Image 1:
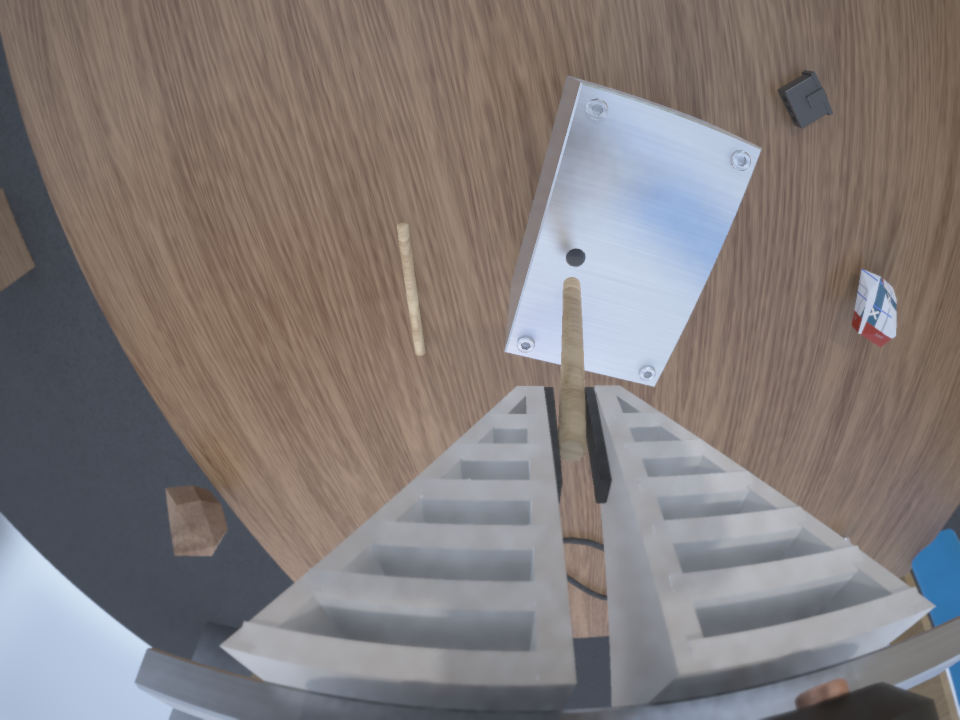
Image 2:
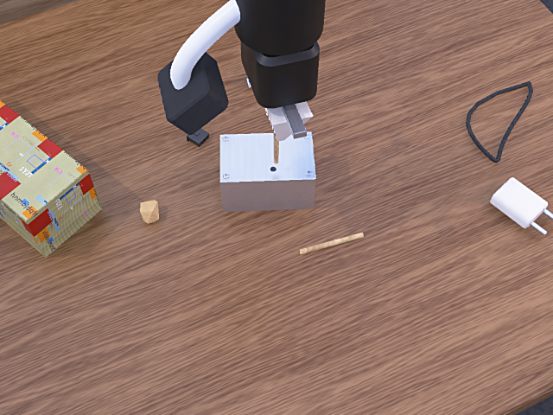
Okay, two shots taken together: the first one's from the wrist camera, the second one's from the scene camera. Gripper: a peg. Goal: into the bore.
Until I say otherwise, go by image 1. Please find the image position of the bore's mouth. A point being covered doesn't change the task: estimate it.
x=575, y=257
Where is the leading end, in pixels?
x=571, y=284
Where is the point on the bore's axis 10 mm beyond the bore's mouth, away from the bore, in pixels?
x=578, y=273
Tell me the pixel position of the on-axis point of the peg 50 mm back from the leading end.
x=572, y=412
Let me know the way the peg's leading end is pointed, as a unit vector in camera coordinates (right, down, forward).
[0.16, -0.56, 0.81]
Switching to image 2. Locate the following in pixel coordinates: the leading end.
x=276, y=161
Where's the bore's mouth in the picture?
x=273, y=169
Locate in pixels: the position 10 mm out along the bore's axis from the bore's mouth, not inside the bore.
x=273, y=162
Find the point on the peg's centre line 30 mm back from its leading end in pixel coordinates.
x=276, y=142
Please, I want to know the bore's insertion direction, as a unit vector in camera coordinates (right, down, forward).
[0.00, 0.53, 0.85]
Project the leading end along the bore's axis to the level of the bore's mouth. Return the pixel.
x=276, y=170
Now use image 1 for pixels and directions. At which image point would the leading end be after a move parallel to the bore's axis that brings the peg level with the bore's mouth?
x=568, y=264
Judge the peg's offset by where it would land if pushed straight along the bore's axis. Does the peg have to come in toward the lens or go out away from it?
in
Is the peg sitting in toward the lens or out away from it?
out
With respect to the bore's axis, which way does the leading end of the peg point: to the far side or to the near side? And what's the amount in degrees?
Far side, 2°
